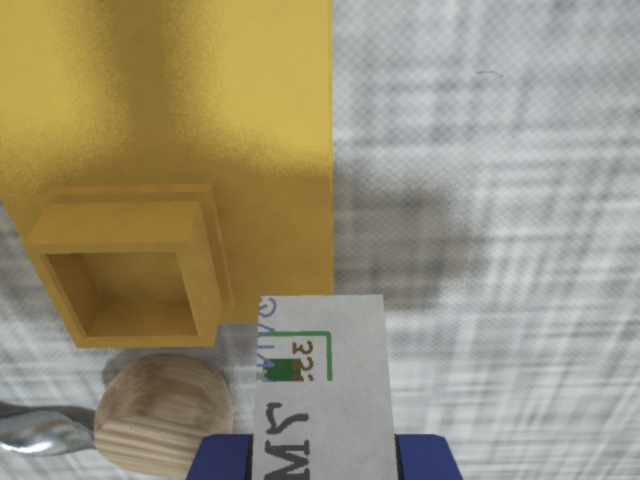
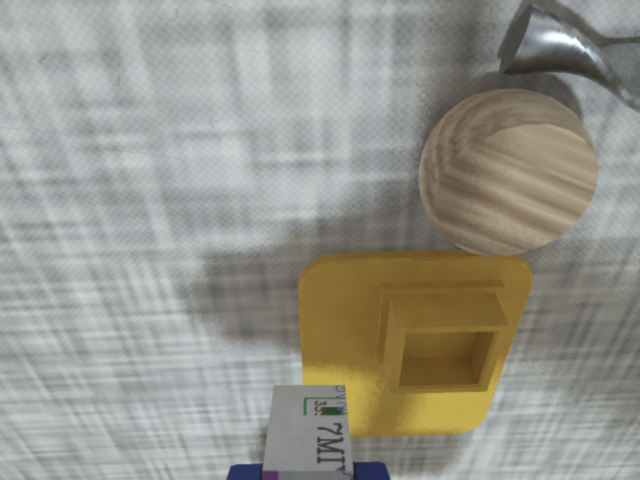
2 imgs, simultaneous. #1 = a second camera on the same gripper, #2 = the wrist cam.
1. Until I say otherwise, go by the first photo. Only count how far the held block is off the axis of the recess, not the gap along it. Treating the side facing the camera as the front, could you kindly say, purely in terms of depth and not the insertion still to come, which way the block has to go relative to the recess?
Toward the back
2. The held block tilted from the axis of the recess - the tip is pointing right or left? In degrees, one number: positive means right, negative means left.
-6
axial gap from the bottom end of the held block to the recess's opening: 9.8 mm
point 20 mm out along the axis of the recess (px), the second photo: (464, 435)
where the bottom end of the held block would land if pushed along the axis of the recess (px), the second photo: (309, 380)
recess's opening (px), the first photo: (126, 300)
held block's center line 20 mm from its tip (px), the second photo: (308, 475)
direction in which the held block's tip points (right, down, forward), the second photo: [-0.01, -0.30, 0.95]
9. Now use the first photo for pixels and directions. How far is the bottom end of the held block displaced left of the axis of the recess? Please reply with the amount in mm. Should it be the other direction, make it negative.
-31.1
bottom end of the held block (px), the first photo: (320, 316)
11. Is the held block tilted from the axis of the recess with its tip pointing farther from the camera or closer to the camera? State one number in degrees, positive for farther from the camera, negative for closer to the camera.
-20
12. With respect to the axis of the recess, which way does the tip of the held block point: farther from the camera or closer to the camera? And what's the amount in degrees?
closer, 20°
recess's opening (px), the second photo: (444, 362)
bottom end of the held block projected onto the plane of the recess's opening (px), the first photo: (320, 271)
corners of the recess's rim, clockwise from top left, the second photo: (406, 335), (495, 333), (478, 386), (398, 388)
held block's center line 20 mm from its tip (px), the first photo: (323, 458)
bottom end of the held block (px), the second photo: (309, 414)
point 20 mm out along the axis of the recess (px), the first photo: (86, 401)
